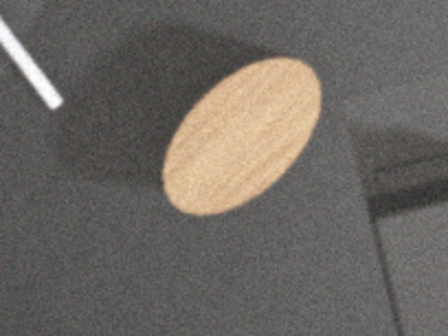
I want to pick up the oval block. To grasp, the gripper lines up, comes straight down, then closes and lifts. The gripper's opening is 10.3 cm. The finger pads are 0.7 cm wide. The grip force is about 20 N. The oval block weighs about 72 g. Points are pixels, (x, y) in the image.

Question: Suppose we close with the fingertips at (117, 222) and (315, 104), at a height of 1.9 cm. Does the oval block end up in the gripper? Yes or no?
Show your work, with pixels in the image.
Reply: Way in: a finger hits the oval block at (312, 100).
Answer: No
